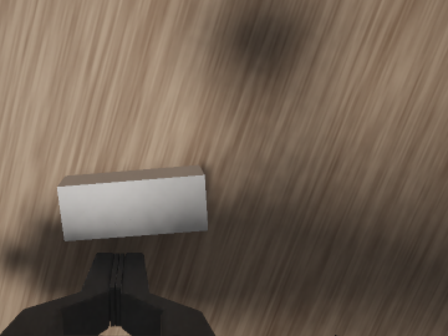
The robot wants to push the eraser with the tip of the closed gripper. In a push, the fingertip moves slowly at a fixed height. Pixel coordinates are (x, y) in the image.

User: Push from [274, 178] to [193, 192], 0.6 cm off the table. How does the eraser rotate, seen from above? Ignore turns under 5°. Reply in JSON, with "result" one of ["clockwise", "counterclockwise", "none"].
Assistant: {"result": "none"}
